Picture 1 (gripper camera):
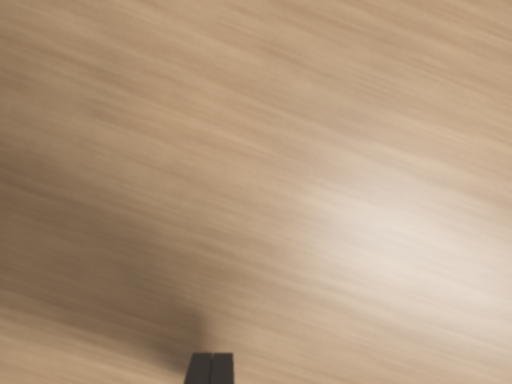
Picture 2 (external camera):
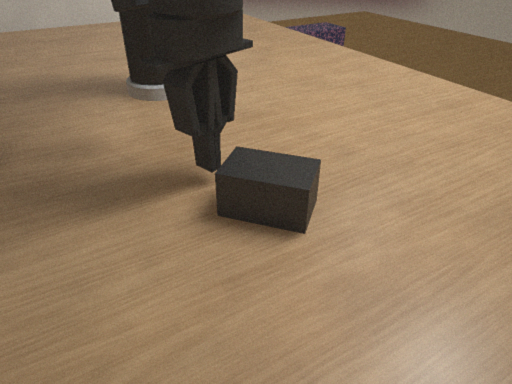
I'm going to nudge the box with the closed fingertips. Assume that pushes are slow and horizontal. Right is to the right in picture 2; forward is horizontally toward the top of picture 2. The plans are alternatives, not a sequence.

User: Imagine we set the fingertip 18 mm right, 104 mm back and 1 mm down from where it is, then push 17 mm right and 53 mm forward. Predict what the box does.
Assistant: It slides, and turns clockwise by about 25° (seen from above).

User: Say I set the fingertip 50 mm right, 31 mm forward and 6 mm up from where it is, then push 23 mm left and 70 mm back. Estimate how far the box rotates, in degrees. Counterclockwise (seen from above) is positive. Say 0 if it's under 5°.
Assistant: 35

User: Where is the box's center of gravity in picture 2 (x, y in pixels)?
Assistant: (269, 187)

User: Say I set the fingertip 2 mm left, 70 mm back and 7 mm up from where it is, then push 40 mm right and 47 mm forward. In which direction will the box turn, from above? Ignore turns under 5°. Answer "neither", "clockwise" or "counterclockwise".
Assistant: clockwise

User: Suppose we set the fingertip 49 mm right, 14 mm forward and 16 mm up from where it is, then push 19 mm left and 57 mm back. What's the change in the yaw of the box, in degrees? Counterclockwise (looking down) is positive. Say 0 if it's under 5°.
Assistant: 38
